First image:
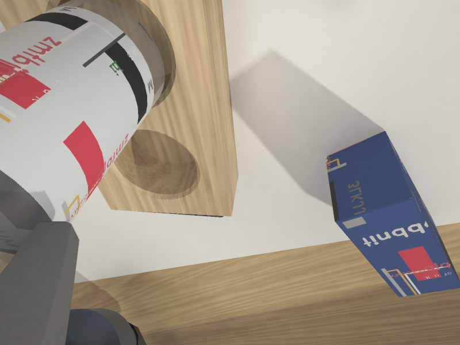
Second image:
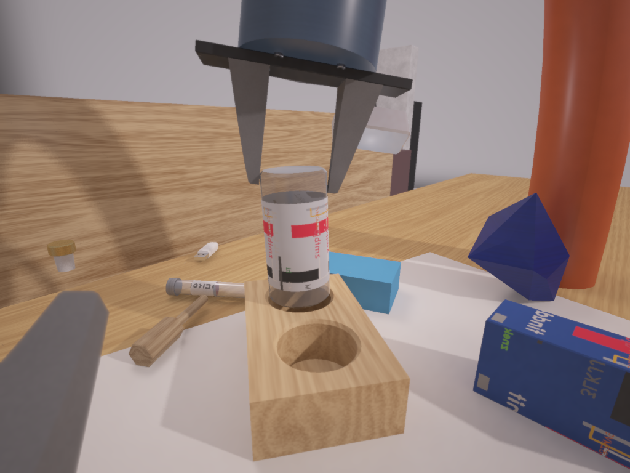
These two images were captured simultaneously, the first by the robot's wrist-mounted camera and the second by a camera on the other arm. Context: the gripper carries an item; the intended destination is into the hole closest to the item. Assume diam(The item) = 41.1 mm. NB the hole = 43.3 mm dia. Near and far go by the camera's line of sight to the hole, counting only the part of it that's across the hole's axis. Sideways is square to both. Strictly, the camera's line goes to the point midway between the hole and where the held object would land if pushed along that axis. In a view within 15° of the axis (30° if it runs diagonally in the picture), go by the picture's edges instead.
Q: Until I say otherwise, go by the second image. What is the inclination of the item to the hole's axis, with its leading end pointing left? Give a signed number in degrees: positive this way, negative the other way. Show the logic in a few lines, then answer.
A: Leading end at (299, 294)
50 mm back along its center line: (295, 223)
If it were straight, that would be at (299, 223)
The difference has a component of 3.5 px left
At about 1.57 px/mm, that's 3.5 / 1.57 = 2.2 mm
Its rear end leans asin(2.2 / 50) = 3° that way, so its leading end points right
Final answer: -3
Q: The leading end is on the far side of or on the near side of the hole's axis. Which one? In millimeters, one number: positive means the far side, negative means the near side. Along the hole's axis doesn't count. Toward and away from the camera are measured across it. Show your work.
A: The second image: leading end at (299, 294), hole at (299, 294)
The first image: leading end at (111, 60), hole at (111, 55)
Let g be the gap along the axis, d the offset away from the second image's camera, and s the offset to the right in the second image
s ≈ 0.1 mm
In the second image it looks 0.3 mm out along the axis: 0.89 g + 0.46 d = 0.3
In the first image it looks 1.1 mm out along the axis: 0.59 g - 0.54 d - 0.6 s = 1.1
Solving: g = 0.9 mm, d = -1.1 mm
Final answer: -1.1
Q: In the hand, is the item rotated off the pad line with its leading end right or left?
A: Right
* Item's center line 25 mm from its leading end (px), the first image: (73, 94)
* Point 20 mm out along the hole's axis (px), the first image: (84, 81)
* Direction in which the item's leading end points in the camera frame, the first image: [0.18, -0.69, 0.70]
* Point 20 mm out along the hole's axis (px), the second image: (299, 267)
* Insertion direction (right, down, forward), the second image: [-0.01, 0.95, 0.31]
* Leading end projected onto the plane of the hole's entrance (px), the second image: (299, 295)
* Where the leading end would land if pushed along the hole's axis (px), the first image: (112, 59)
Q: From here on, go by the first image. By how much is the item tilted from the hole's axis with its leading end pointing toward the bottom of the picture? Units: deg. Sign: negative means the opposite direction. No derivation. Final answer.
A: 2
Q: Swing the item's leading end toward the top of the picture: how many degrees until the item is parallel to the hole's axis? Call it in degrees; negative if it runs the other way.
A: 2
